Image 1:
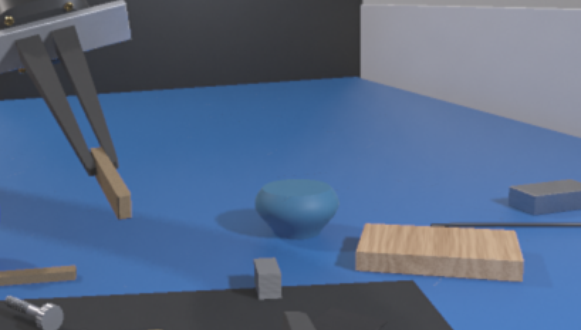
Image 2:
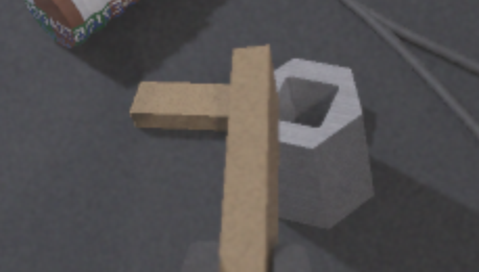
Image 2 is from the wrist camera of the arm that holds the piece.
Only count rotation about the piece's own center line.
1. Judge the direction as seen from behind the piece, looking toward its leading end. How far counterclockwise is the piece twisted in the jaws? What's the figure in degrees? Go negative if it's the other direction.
+10.5
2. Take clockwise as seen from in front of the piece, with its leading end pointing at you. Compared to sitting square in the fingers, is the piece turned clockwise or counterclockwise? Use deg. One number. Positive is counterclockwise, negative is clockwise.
-10.5
